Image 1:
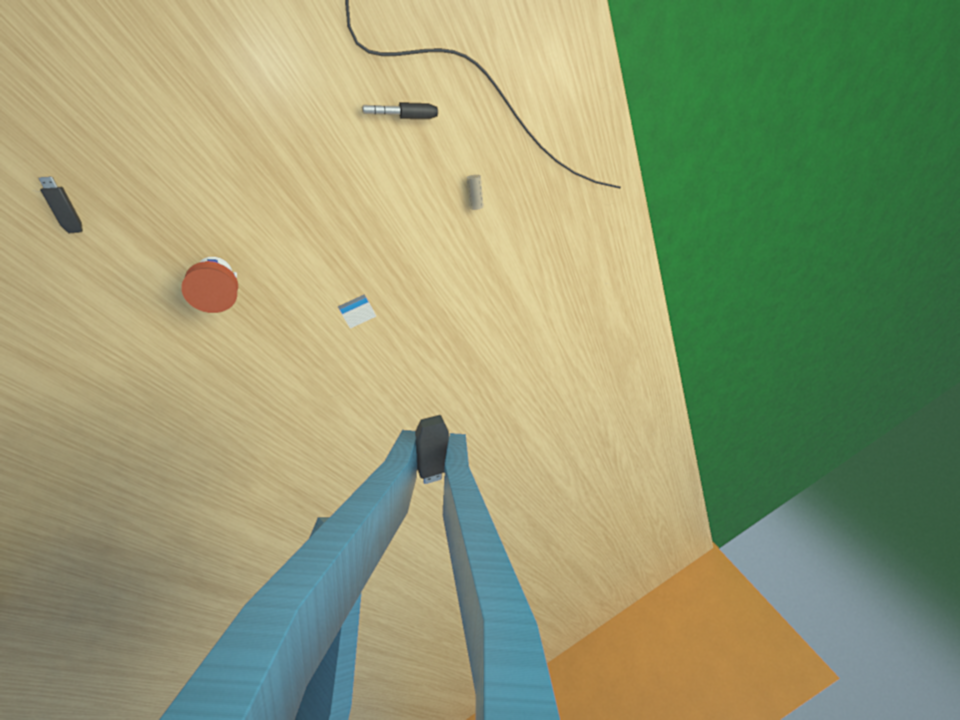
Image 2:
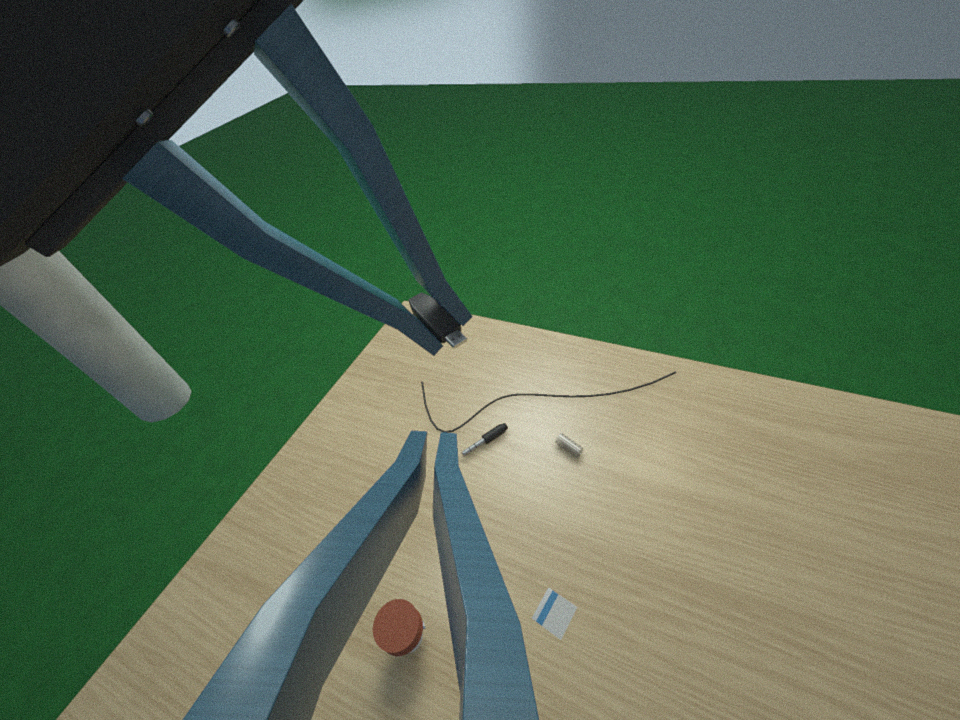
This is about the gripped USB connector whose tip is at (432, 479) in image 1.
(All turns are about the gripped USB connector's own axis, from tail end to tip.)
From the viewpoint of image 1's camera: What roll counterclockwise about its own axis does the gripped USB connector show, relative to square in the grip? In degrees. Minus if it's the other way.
24.1
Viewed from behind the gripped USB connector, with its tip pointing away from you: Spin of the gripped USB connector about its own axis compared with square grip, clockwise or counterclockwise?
counterclockwise
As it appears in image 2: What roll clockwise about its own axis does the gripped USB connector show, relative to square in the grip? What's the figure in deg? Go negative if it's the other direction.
24.1
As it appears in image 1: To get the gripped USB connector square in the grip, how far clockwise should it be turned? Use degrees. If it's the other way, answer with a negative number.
24.1
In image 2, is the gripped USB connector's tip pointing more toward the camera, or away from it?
toward
